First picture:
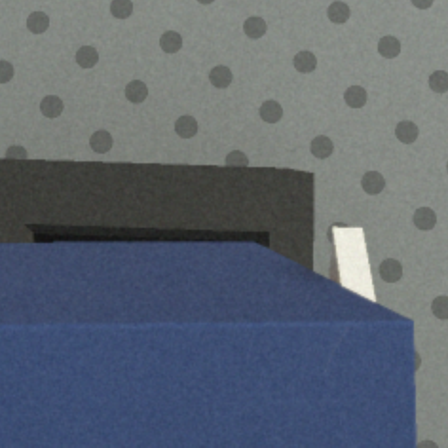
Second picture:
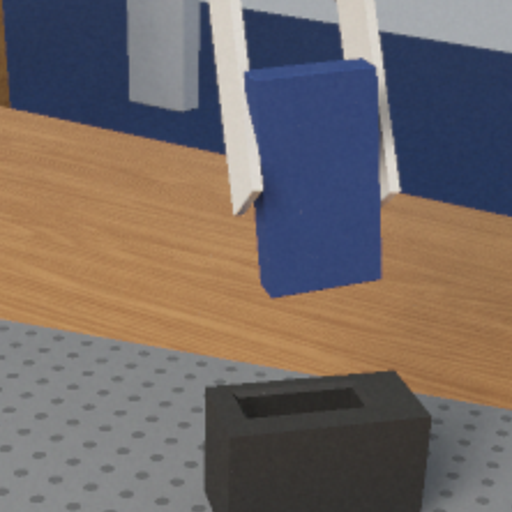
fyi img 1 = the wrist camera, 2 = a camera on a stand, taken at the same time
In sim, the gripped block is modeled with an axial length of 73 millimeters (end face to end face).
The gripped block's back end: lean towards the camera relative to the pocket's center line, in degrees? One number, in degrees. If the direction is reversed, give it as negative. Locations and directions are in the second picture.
1.7
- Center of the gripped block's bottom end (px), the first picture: (126, 285)
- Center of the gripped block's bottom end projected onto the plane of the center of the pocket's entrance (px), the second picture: (314, 405)
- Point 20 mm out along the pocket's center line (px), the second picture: (305, 350)
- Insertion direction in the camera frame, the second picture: [-0.08, 0.87, 0.48]
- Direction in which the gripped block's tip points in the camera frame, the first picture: [-0.09, 0.13, 0.99]
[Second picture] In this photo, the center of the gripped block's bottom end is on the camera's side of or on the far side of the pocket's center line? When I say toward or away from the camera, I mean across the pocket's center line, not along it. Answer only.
Camera's side
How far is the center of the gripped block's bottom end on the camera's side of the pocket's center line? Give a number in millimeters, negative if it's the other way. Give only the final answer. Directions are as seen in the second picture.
4.7
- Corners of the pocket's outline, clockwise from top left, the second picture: (238, 393), (352, 382), (367, 404), (250, 415)
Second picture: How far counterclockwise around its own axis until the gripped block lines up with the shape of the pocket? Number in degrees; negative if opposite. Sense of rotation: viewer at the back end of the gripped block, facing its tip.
-1.4
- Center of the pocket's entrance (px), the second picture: (303, 398)
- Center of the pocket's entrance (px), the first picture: (144, 284)
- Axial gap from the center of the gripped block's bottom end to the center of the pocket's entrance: 48.6 mm
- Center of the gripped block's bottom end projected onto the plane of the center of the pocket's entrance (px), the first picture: (132, 253)
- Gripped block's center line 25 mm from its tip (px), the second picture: (317, 214)
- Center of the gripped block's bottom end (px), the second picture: (321, 282)
